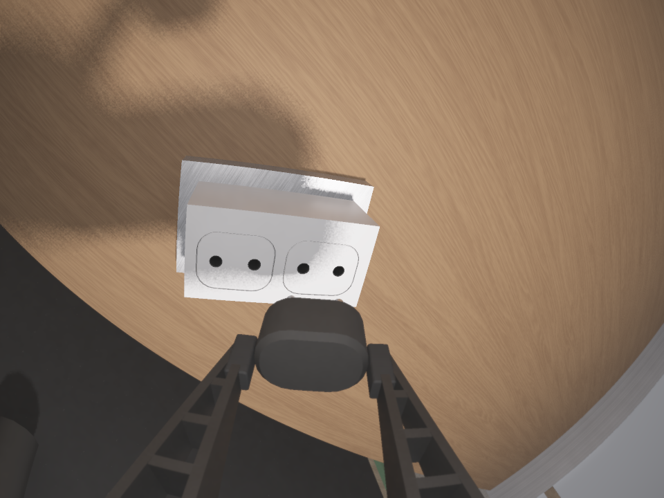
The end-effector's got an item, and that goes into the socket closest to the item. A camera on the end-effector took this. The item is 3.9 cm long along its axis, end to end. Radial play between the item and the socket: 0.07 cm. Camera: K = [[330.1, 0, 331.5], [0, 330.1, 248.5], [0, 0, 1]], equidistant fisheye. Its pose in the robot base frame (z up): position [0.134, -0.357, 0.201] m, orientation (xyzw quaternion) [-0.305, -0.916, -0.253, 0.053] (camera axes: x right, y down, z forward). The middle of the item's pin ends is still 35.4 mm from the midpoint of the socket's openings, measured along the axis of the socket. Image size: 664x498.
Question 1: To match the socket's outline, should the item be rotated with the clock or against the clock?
with
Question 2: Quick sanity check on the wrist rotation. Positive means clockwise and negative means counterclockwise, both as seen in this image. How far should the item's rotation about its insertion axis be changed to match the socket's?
8°
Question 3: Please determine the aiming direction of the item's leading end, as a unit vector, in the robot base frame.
[-0.17, 0.18, -0.97]
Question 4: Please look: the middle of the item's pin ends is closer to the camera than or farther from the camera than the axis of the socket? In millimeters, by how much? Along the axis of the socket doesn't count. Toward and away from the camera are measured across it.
9.8 mm closer
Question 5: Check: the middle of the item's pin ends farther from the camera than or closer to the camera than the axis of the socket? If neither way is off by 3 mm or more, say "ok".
Closer
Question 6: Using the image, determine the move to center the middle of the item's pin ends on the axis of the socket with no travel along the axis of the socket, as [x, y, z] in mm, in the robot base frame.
[-5.1, 11.6, 0.0]
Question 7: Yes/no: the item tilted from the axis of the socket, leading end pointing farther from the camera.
Yes
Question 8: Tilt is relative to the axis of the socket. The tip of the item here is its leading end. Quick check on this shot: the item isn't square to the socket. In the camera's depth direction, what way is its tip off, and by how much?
Away from the camera, 8°
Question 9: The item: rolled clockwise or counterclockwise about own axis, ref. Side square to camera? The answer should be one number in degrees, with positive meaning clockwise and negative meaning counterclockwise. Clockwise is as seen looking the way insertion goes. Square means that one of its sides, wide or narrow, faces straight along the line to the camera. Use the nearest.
0
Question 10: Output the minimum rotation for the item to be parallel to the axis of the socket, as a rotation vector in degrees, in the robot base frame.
[-10, -10, 0]
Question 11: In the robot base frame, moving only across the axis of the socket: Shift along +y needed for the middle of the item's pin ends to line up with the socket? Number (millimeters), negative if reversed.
11.6
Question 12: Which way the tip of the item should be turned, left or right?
It should be turned to the left.
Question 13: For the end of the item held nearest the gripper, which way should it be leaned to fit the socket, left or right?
right
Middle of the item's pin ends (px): (315, 301)
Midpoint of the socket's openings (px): (321, 270)
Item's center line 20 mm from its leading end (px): (313, 330)
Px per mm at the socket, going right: 1.9
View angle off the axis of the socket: 32°
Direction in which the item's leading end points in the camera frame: [-0.01, -0.40, 0.92]
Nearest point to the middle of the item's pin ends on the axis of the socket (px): (340, 310)
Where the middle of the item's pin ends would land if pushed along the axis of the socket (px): (300, 260)
